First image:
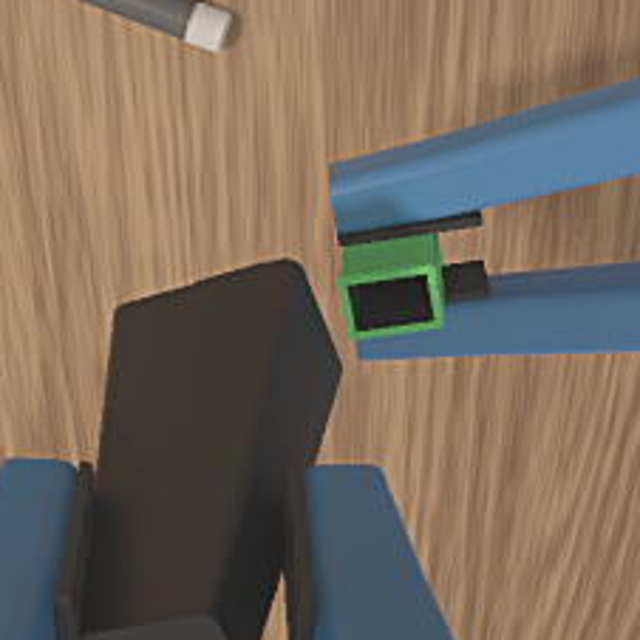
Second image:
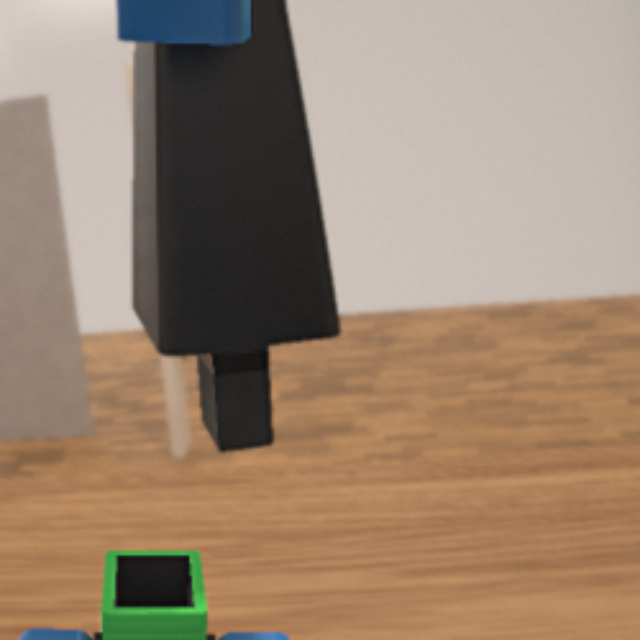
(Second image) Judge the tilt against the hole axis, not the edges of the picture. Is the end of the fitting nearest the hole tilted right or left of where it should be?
right

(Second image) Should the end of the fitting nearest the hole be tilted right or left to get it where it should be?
left

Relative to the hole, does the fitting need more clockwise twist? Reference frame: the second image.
Yes.

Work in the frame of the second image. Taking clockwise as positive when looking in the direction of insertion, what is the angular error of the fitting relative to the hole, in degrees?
-7.9°

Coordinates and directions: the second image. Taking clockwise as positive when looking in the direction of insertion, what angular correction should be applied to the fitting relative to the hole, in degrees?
7.9°

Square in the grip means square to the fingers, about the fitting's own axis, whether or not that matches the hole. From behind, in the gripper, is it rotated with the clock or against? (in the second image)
against

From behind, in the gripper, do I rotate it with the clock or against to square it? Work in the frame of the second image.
with

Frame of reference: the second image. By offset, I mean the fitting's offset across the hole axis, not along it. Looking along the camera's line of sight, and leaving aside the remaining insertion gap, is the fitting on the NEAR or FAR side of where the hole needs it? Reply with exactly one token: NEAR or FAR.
FAR

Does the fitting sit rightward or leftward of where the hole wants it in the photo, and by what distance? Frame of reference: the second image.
Rightward, 10.0 mm

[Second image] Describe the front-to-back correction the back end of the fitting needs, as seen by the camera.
Leaning away from the camera

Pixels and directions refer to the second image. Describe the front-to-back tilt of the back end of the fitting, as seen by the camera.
Leaning toward the camera

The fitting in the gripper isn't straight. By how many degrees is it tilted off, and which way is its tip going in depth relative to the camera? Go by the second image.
1.9°, tip away from the camera
